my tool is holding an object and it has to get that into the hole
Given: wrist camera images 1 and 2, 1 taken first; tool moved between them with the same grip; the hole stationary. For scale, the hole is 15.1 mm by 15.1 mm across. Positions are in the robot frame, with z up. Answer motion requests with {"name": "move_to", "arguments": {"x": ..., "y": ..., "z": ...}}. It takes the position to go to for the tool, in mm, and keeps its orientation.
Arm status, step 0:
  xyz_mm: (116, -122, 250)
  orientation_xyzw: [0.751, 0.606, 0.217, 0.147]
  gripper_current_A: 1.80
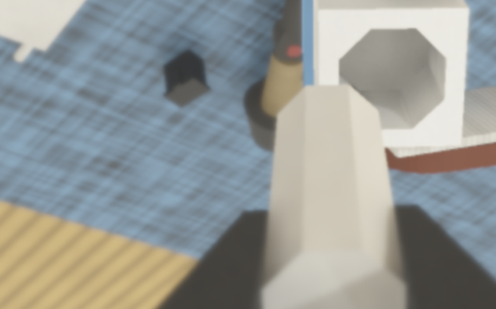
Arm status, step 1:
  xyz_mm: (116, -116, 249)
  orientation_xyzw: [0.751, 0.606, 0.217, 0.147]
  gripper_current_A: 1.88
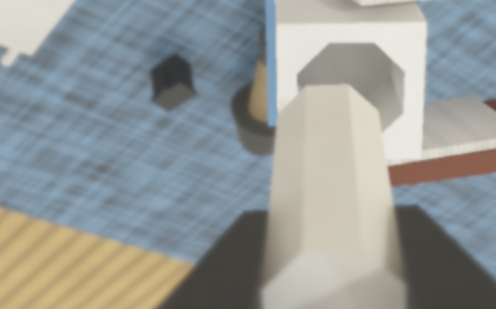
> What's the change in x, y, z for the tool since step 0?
(0, 6, -1)
